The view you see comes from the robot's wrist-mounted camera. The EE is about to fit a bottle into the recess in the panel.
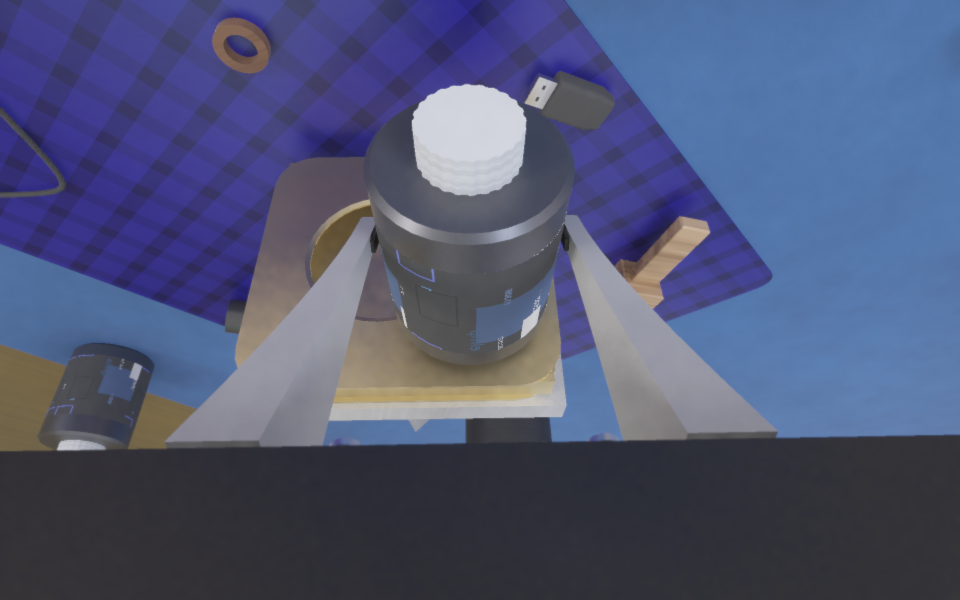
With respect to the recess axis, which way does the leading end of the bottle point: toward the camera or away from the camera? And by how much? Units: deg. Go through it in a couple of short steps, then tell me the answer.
Leading end at (470,299)
50 mm back along its center line: (469,214)
If it were straight, that would be at (469,214)
The difference has a component of 0.0 px away from the camera
At about 2.45 px/mm, that's 0.0 / 2.45 = 0.0 mm
Its back end leans asin(0.0 / 50) = 0° that way
Answer: 0°
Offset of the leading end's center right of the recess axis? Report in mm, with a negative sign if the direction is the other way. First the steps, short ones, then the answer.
Leading end at (470,299), recess at (383,254)
Gap along the axis ≈ 3.5 mm
Pushed straight in, it lands at (470,303)
Its miss has a component of 80.1 px right
Scale that way ≈ 2.46 px/mm
Offset = 80.1 / 2.46 = 32.6 mm
Answer: +32.6
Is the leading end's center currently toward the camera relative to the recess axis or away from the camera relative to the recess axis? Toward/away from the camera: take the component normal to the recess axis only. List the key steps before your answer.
Leading end at (470,299), recess at (383,254)
Gap along the axis ≈ 3.5 mm
Pushed straight in, it lands at (470,303)
Its miss has a component of 59.5 px toward the camera
Scale that way ≈ 2.01 px/mm
Offset = 59.5 / 2.01 = 29.6 mm
Answer: toward
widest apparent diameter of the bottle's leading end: 140 px
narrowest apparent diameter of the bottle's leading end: 118 px
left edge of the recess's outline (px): (309,263)
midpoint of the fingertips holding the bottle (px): (469,220)
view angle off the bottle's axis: 32°
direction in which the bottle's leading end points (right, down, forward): [-0.01, 0.53, 0.85]
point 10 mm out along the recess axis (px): (379,239)
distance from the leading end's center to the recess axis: 44.0 mm
